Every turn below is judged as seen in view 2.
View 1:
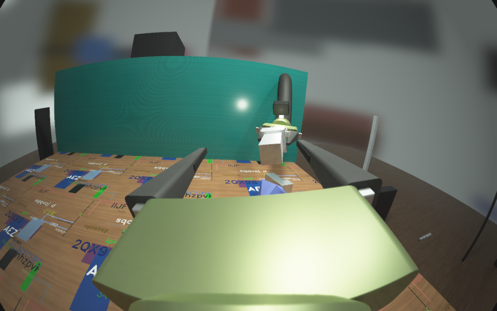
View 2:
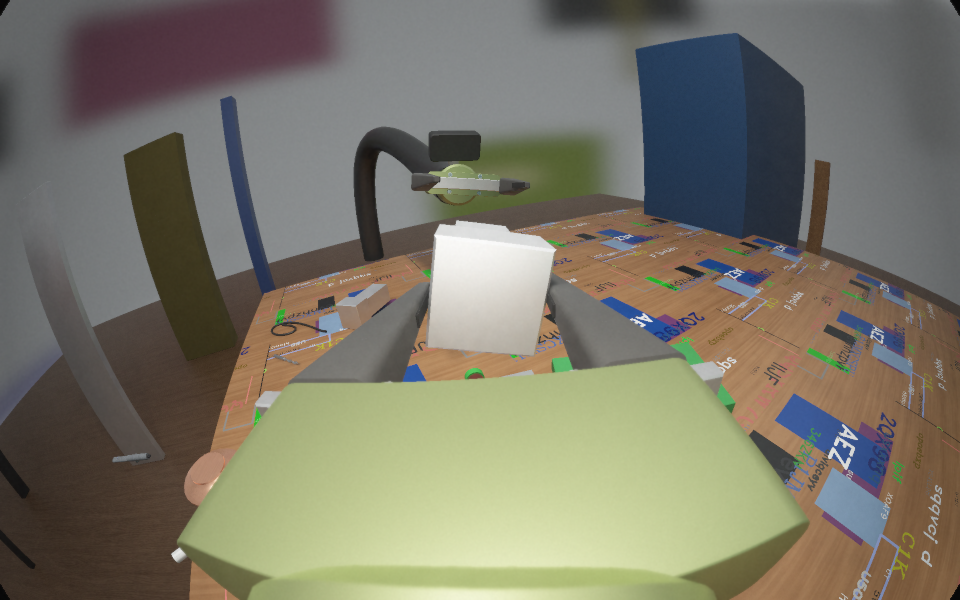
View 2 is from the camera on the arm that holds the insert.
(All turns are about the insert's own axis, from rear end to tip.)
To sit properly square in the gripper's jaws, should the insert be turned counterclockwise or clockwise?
Counterclockwise
